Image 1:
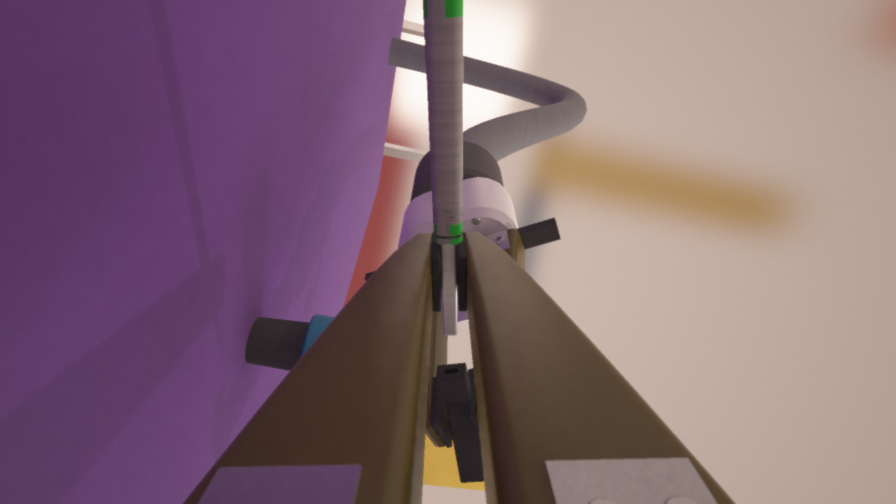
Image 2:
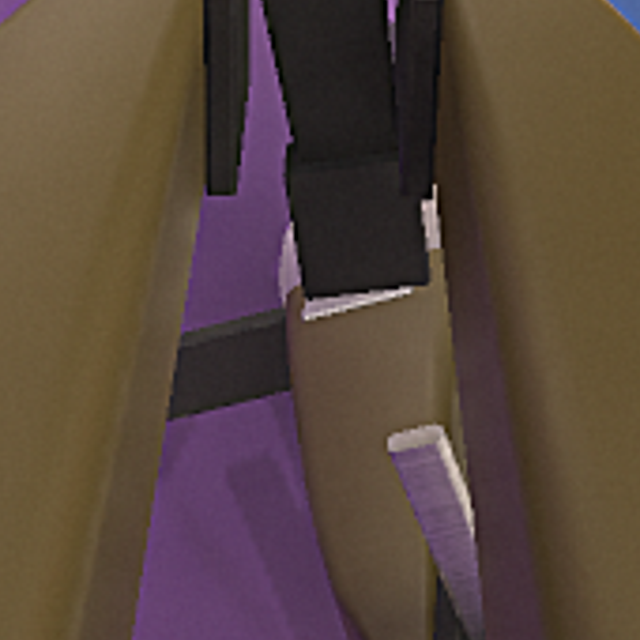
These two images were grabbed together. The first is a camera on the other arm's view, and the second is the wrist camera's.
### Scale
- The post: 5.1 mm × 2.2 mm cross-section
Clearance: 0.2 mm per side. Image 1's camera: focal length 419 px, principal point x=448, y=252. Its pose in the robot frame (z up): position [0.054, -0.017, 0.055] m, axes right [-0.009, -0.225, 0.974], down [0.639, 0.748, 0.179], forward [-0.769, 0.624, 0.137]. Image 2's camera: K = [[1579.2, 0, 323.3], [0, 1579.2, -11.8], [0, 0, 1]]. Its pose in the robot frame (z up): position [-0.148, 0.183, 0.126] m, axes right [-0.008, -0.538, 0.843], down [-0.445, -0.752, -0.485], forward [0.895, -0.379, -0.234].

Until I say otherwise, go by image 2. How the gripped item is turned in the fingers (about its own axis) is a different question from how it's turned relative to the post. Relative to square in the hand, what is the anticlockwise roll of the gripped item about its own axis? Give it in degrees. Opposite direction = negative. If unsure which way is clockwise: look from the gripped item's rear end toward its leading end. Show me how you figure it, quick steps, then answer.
Across its leading end, its midline runs from x=305, y=282 to x=429, y=266
Square in the fingers, that would run from x=305, y=282 to x=429, y=265
So it's rolled about 1° clockwise
=> -1
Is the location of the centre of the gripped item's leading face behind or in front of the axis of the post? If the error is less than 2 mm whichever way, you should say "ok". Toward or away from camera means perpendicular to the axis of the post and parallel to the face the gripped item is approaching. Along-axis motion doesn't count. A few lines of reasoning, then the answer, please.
Leading end at x=367, y=274, post at x=415, y=438
Gap along the axis ≈ 12.9 mm
Pushed straight on, it lands at x=411, y=384
Its miss has a component of 51.0 px away from the viewer
Scale that way ≈ 7.56 px/mm
Offset = 51.0 / 7.56 = 6.7 mm
=> Behind
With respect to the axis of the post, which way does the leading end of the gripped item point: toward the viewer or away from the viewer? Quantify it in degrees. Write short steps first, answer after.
If it were straight, the gripped item would be seen about 55° from end-on
It's seen about 66° from end-on
Its rear end leans 66 - 55 = 11° away from the viewer, so its leading end points toward the viewer
=> Toward, 11°
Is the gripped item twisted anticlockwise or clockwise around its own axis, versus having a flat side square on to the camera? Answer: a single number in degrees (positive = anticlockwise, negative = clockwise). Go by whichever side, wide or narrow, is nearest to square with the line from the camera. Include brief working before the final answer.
Across its leading end, its midline runs from x=305, y=282 to x=429, y=266
Square to the camera, that would run from x=305, y=283 to x=429, y=264
So it's rolled about 3° clockwise
=> -3
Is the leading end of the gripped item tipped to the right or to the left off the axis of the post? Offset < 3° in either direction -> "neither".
Left
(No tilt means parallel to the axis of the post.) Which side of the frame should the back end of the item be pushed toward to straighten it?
Left
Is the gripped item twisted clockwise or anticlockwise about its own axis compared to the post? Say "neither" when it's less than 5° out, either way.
neither
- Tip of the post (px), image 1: x=450, y=333
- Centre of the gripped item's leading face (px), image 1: x=450, y=371
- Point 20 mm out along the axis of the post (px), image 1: x=451, y=366
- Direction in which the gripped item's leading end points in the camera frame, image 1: [-0.18, -0.87, -0.45]
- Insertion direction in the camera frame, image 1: [-0.02, -0.77, -0.64]
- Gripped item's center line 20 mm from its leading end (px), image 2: x=333, y=56
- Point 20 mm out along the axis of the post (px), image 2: x=342, y=259
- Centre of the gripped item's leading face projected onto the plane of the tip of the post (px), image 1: x=450, y=348
